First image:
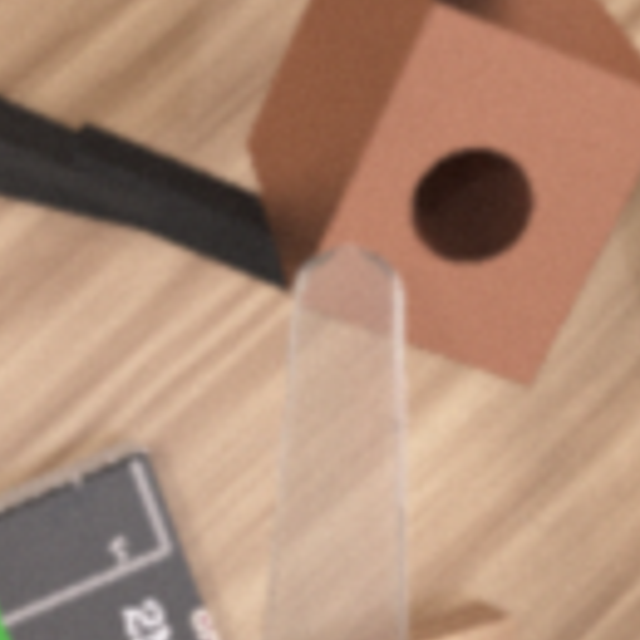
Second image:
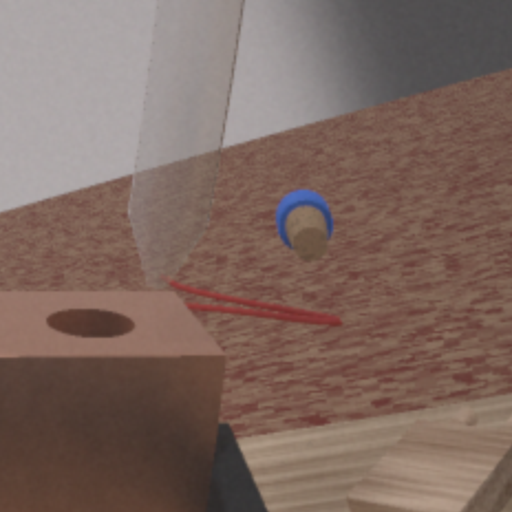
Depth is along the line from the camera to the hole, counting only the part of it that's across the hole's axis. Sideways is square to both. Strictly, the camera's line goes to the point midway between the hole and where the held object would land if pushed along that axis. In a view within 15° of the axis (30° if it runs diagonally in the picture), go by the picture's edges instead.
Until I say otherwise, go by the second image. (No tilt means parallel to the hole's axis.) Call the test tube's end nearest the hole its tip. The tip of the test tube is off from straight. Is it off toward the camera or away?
away
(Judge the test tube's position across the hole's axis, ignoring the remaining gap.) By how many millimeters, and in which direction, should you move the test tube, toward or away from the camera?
12.0 mm away from the camera
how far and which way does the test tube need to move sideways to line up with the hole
9.3 mm left
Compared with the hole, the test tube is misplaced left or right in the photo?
Right
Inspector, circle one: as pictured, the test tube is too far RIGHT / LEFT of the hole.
Right
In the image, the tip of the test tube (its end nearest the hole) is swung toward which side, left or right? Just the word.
left
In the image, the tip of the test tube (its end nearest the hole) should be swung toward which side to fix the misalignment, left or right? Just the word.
right
